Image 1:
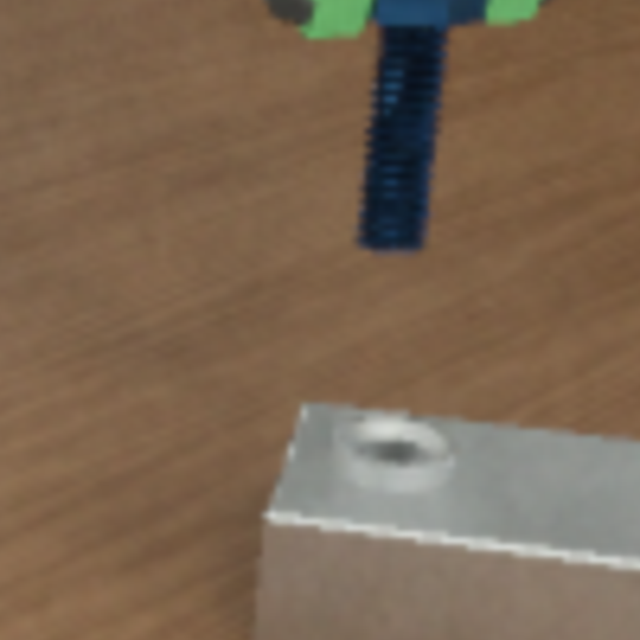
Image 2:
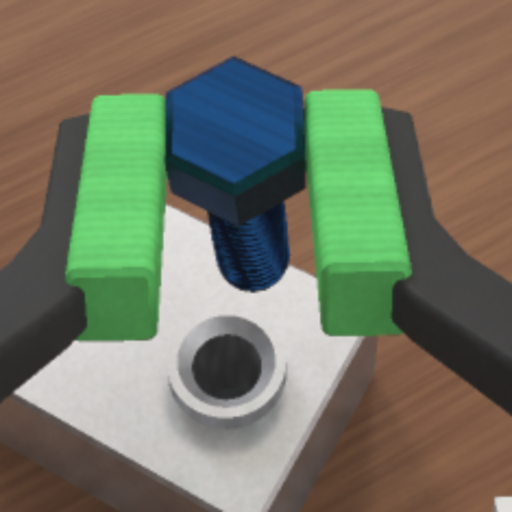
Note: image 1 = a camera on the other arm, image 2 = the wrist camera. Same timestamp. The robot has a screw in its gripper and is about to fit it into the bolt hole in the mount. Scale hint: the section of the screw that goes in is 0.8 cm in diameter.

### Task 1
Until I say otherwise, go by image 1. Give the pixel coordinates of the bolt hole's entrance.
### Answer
(394, 440)
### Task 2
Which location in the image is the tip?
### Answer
(389, 245)
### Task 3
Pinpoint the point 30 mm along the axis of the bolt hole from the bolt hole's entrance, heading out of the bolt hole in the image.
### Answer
(427, 189)
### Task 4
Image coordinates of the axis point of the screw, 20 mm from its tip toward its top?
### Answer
(410, 57)
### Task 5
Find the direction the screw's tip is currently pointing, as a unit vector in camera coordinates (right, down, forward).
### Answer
[-0.01, 0.90, 0.45]
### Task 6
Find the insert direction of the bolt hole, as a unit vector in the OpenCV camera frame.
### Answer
[0.00, 0.84, 0.54]
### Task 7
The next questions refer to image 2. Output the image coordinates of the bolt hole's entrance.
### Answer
(226, 360)
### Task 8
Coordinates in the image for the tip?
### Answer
(253, 258)
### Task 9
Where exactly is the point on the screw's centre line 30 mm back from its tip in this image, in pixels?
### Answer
(234, 125)
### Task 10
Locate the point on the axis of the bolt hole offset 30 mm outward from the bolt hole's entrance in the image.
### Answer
(216, 231)
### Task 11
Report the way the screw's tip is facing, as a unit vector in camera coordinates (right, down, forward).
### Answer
[0.07, 0.57, 0.82]
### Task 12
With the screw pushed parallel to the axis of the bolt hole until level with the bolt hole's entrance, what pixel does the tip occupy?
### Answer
(257, 358)
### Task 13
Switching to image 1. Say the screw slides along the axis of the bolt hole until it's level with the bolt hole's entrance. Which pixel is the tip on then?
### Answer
(365, 444)
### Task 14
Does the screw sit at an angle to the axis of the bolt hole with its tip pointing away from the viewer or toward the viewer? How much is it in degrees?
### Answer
Toward, 6 deg
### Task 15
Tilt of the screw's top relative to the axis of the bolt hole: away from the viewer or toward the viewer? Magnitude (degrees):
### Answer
Away, 6 deg
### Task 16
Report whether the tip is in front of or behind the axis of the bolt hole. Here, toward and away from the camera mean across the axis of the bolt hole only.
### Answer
In front
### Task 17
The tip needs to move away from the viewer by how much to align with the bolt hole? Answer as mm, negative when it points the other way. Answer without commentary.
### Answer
2
